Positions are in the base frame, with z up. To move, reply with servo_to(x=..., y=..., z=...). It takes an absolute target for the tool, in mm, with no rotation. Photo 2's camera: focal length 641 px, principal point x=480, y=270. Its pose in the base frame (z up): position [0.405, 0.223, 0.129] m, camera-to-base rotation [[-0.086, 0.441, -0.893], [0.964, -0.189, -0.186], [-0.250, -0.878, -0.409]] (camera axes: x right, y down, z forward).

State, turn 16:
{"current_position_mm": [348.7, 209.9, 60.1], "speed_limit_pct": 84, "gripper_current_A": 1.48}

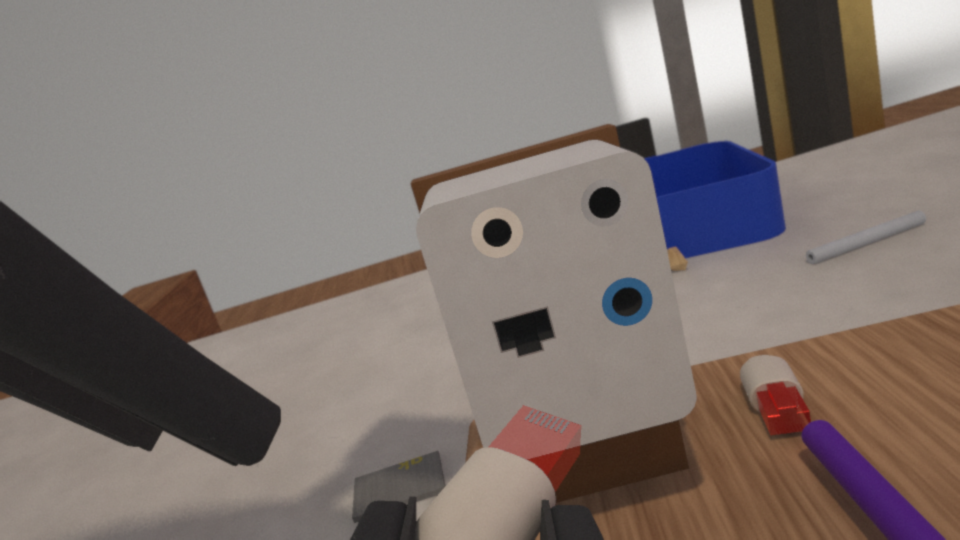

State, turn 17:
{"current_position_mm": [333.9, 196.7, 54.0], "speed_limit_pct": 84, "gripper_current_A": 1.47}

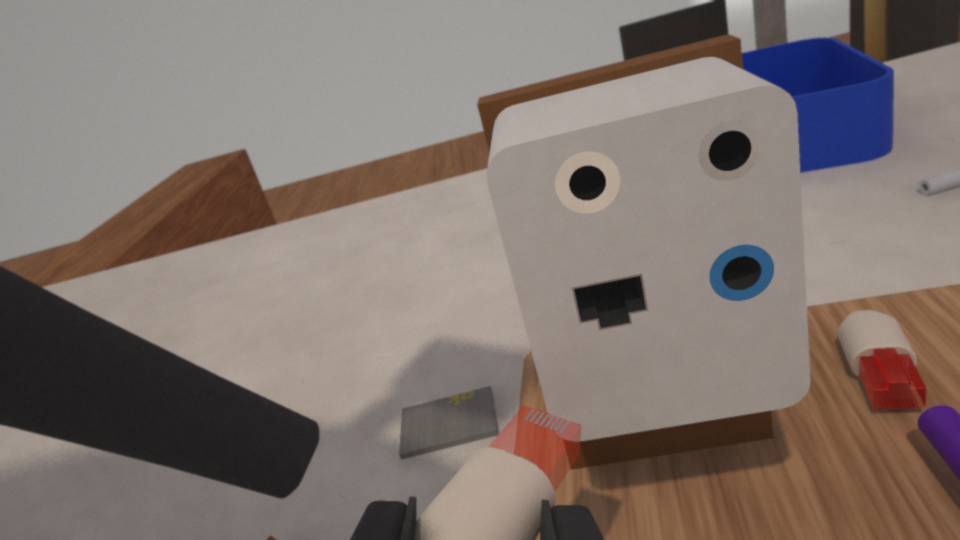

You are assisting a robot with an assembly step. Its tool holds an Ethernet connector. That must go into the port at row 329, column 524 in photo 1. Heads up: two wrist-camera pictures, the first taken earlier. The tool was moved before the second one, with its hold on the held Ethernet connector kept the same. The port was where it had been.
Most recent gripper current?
1.47 A
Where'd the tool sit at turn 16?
[348.7, 209.9, 60.1]
